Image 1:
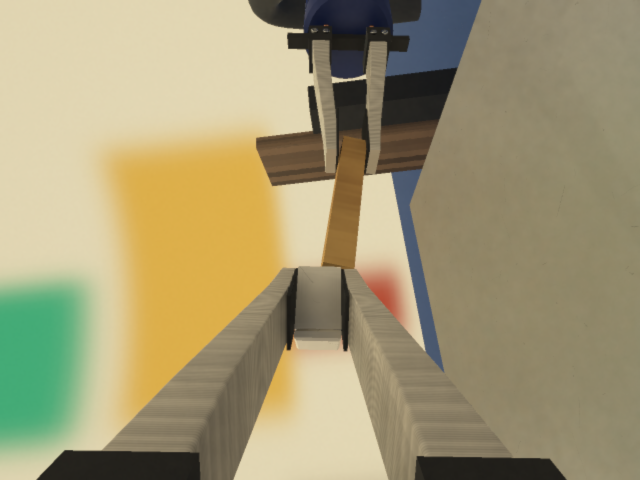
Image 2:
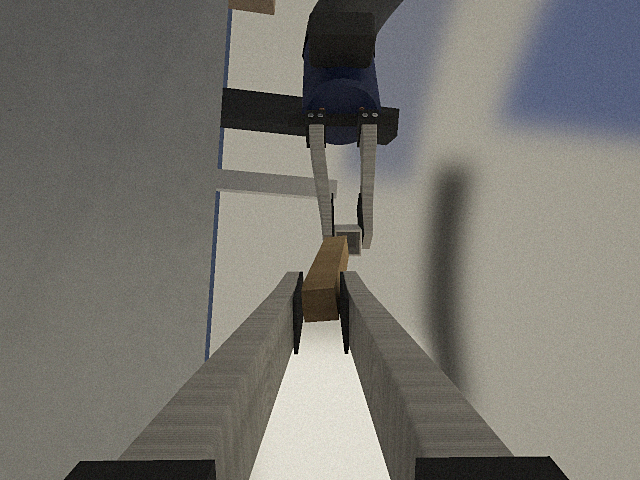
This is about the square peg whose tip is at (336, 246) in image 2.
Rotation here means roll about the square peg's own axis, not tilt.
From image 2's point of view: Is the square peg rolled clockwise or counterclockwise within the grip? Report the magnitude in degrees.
counterclockwise, 8 degrees

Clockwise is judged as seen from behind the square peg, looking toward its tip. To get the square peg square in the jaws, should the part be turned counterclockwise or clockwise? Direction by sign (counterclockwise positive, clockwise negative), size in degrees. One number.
-8

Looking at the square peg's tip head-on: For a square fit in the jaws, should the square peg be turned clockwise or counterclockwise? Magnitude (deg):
counterclockwise, 8 degrees
